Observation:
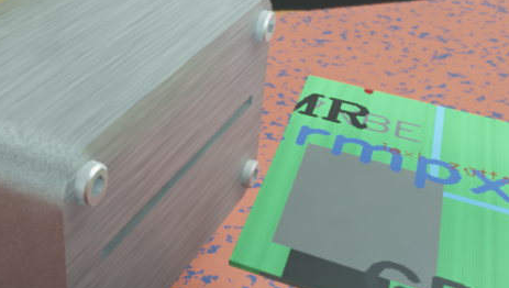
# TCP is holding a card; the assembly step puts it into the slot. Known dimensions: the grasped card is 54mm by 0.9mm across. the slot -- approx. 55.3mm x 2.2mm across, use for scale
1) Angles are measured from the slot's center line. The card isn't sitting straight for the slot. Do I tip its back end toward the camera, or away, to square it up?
Toward

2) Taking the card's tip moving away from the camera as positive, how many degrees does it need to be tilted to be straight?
11°

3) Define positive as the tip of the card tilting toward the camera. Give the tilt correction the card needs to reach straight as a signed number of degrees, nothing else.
-11

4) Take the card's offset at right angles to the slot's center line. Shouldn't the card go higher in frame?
No

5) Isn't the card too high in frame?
Yes

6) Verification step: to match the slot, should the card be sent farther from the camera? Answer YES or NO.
YES

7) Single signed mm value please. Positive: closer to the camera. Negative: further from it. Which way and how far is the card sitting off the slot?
6
